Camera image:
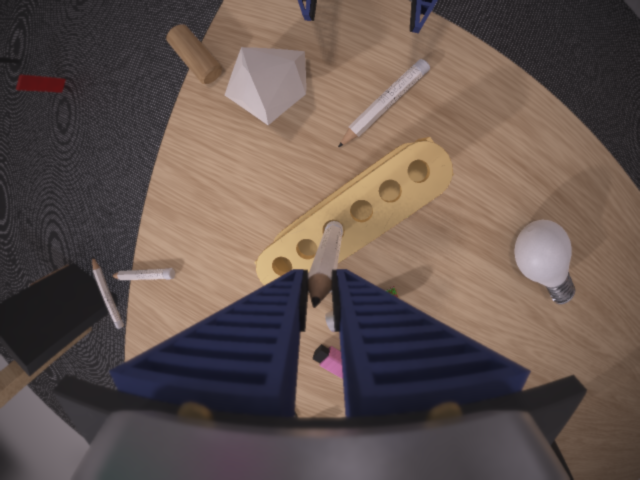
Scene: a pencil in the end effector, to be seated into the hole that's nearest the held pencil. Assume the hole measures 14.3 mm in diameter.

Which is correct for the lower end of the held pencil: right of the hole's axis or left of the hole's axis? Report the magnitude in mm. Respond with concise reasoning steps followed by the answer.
Leading end at (334, 229), hole at (333, 230)
Gap along the axis ≈ 1.8 mm
Pushed straight in, it lands at (334, 228)
Its miss has a component of 0.5 px right
Scale that way ≈ 1.58 px/mm
Offset = 0.5 / 1.58 = 0.3 mm
=> 0.3 mm right
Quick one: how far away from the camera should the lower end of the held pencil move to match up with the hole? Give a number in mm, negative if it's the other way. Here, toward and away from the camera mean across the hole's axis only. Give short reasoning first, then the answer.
Leading end at (334, 229), hole at (333, 230)
Gap along the axis ≈ 1.8 mm
Pushed straight in, it lands at (334, 228)
Its miss has a component of 2.3 px towards the camera
Scale that way ≈ 1.53 px/mm
Offset = 2.3 / 1.53 = 1.5 mm
=> 1.5
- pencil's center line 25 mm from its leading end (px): (331, 241)
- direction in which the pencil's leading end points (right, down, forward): [0.11, -0.29, 0.95]
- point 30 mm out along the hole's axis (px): (329, 245)
